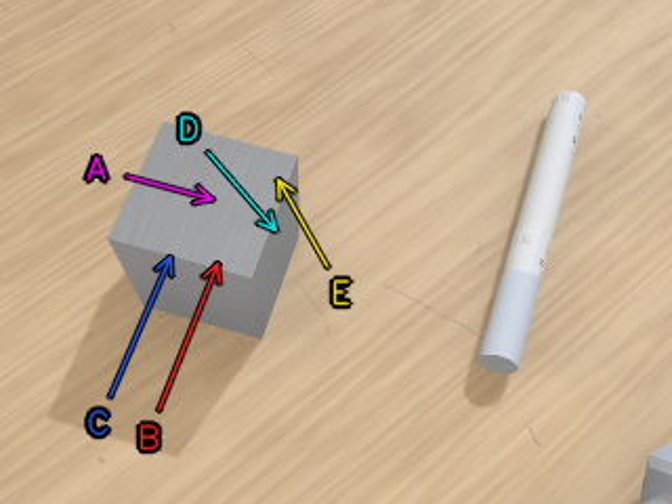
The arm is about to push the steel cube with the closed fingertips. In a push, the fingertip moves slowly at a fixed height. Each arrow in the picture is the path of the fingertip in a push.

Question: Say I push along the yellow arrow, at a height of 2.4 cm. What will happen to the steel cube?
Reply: It slides, and turns counterclockwise by about 30° (seen from above).
